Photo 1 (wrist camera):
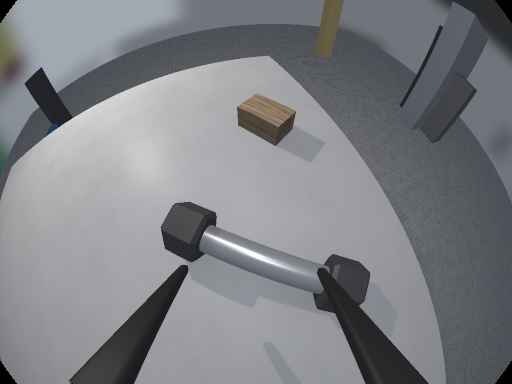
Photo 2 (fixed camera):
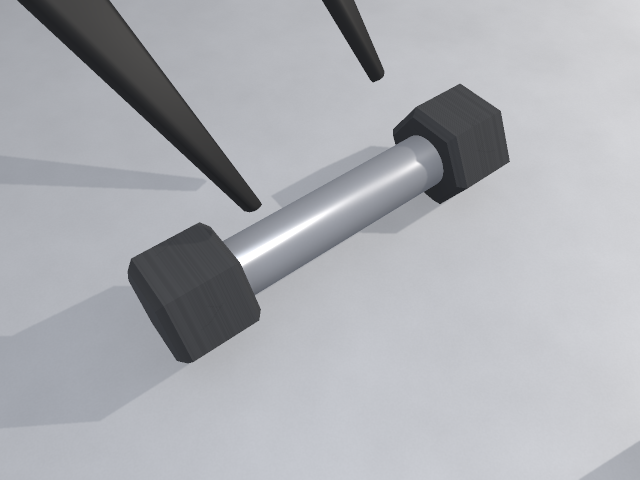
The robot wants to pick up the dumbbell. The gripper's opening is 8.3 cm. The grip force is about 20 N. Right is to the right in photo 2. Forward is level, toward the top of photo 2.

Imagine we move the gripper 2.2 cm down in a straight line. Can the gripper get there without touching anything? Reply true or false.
false
